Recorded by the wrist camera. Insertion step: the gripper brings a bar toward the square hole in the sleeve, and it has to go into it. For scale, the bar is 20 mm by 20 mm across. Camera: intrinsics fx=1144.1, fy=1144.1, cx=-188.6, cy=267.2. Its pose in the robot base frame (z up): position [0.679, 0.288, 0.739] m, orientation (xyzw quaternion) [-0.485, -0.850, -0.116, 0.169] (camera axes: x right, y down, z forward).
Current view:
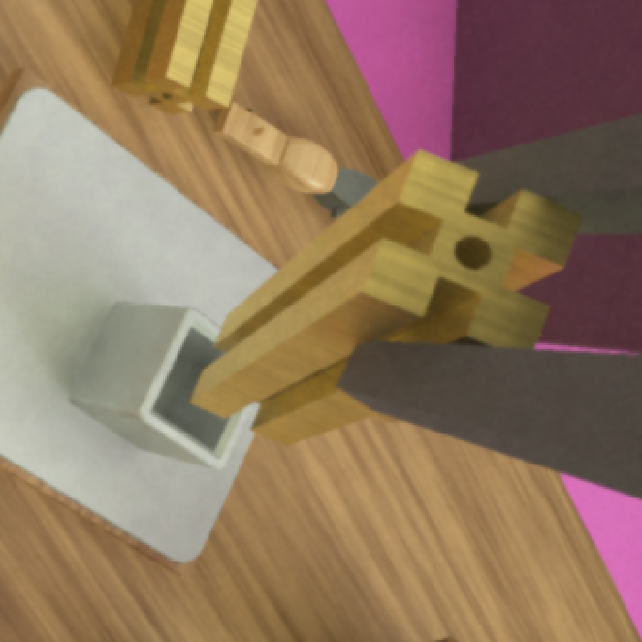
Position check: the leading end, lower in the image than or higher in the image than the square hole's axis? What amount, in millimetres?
4.0 mm higher
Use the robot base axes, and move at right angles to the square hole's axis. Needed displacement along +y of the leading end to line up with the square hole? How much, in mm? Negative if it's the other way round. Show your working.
Move down in the image ≈ 4.0 mm, along [0.94, 0.35, 0.00]
Move farther from the camera ≈ 10.4 mm, along [-0.35, 0.94, 0.00]
y: 4.0 × 0.35 + 10.4 × 0.94 = 11.2 mm
So: 11.2
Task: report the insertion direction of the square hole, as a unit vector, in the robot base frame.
[0.00, 0.00, -1.00]
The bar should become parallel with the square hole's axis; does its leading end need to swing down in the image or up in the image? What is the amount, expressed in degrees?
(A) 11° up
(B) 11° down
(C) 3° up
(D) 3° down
A
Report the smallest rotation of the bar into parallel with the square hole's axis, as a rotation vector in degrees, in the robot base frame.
[-34, 0, 0]
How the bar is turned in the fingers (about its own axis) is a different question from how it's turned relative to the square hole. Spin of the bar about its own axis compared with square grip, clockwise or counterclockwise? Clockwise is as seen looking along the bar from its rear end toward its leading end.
counterclockwise
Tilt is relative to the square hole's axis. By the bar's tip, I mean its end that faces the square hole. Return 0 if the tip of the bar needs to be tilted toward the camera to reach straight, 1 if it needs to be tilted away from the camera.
0
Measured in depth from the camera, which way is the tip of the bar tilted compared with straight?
Away from the camera
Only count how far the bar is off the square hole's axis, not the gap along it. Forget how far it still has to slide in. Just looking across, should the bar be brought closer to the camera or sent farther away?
farther away
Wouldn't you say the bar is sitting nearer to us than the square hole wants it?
Yes
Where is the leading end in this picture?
(255, 379)
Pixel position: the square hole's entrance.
(207, 390)
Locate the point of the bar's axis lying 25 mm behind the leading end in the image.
(293, 357)
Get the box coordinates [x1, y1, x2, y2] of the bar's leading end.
[189, 314, 322, 446]
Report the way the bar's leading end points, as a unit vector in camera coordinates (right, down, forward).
[0.10, 0.25, 0.96]
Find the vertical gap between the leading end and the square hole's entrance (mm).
23.9
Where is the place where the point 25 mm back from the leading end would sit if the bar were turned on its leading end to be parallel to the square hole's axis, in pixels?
(360, 396)
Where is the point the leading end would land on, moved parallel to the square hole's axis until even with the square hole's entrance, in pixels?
(173, 365)
